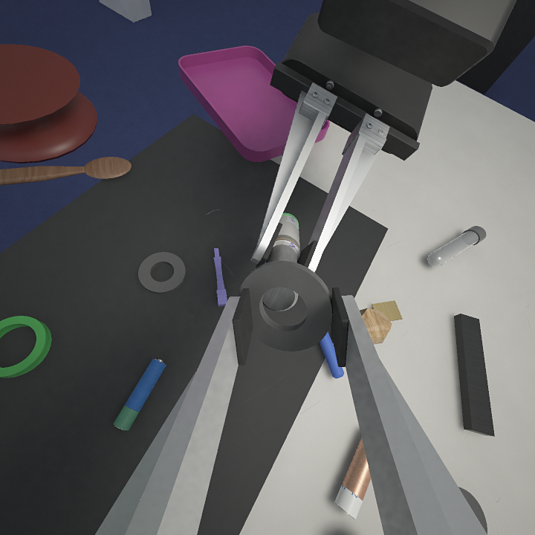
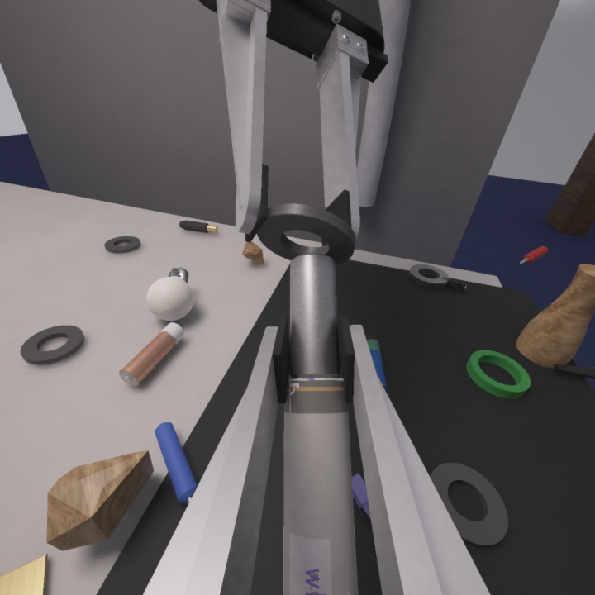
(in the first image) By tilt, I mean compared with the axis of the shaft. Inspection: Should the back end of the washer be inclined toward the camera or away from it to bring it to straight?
The back end should be inclined 4° away from the camera.
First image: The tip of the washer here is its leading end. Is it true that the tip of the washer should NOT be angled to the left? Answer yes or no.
no
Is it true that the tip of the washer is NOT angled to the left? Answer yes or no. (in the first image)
yes
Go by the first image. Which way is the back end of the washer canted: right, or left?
It's canted left.
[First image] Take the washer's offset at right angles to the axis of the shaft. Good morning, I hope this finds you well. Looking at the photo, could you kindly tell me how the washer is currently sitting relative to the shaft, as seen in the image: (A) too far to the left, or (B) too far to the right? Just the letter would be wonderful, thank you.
B
